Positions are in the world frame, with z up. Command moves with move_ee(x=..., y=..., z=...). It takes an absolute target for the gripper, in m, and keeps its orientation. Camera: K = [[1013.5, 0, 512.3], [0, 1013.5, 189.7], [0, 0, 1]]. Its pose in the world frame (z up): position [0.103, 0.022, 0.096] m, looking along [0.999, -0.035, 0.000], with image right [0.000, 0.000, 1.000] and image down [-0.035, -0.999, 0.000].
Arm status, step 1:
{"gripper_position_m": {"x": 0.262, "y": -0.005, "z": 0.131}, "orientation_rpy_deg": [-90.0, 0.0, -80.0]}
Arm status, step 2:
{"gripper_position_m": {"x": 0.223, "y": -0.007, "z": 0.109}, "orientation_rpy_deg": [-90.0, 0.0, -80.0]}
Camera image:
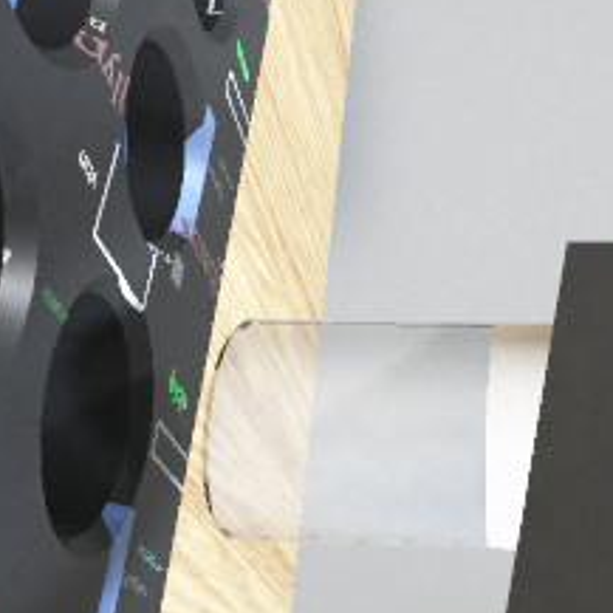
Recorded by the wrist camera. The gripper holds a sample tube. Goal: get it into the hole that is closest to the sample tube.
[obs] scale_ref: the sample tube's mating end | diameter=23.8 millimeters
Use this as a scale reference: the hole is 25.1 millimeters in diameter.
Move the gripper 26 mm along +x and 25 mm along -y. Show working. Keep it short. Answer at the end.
Now at {"x": 0.223, "y": -0.007, "z": 0.109}
Move by {"x": 0.026, "y": -0.025, "z": 0.000}
x: 0.223 + 0.026 = 0.249
y: -0.007 - 0.025 = -0.032
z: 0.109 + 0.000 = 0.109
Answer: move_ee(x=0.249, y=-0.032, z=0.109)
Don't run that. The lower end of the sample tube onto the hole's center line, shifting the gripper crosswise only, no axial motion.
move_ee(x=0.217, y=-0.004, z=0.109)
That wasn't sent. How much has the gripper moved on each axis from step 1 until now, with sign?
{"x": -0.039, "y": -0.002, "z": -0.022}
